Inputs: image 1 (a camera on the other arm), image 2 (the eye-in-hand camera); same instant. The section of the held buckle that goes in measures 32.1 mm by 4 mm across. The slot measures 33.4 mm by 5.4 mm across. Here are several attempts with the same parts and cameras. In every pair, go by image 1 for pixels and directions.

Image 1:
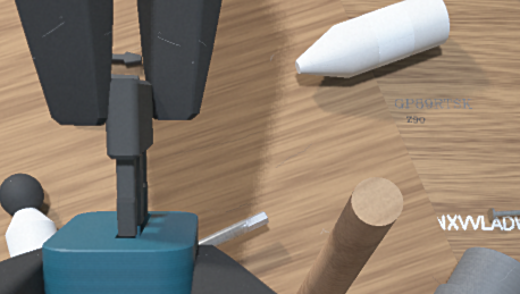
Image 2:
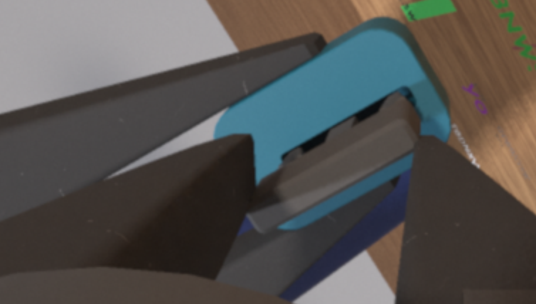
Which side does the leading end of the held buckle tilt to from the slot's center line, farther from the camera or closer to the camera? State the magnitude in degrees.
farther, 0.2°
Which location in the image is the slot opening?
(135, 224)

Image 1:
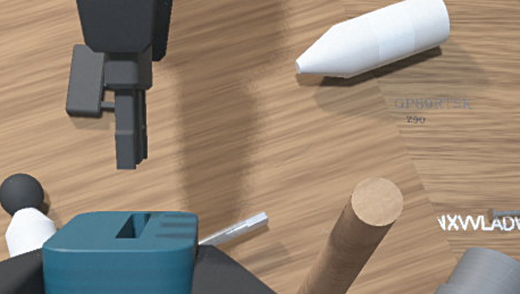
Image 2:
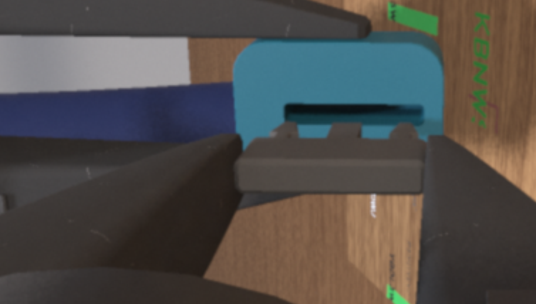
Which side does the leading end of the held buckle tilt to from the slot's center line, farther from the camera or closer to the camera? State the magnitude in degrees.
0.0°
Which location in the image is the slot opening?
(135, 224)
